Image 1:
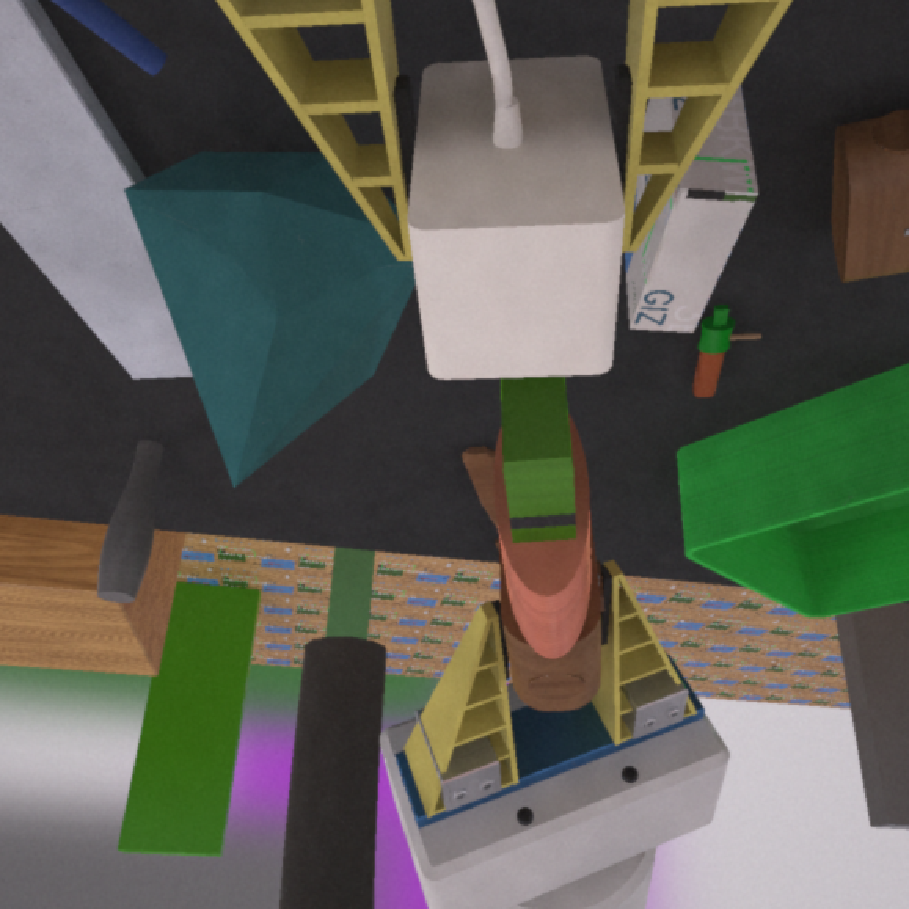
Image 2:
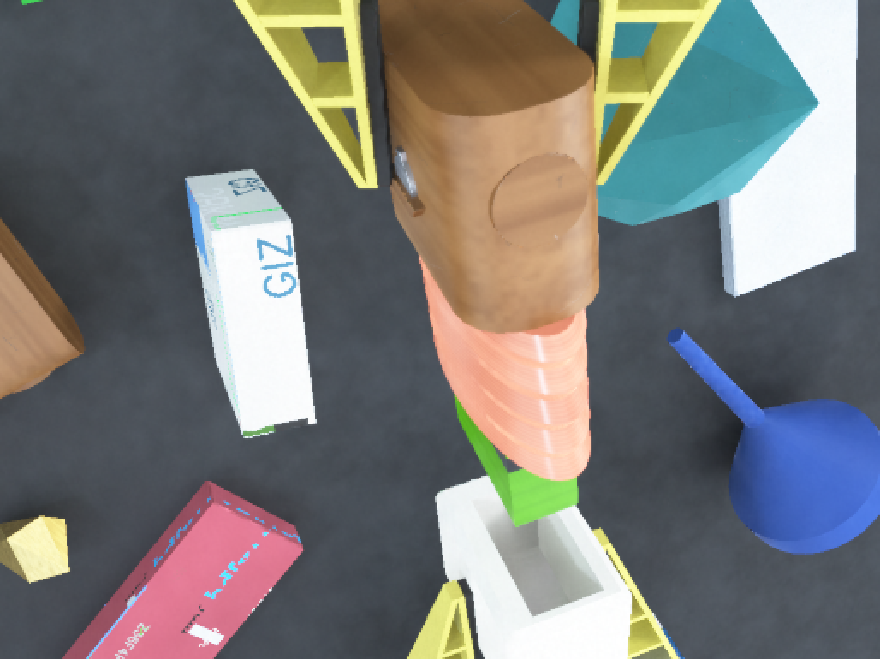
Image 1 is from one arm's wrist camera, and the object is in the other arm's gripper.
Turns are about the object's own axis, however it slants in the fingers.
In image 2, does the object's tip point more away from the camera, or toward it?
Away
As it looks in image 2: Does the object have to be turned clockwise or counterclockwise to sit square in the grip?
Clockwise
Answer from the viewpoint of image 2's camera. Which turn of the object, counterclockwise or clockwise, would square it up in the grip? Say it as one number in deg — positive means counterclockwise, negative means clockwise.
-21
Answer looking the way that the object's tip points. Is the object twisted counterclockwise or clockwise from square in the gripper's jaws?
Counterclockwise
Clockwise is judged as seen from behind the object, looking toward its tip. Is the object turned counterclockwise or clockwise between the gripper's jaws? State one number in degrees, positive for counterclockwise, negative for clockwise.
21
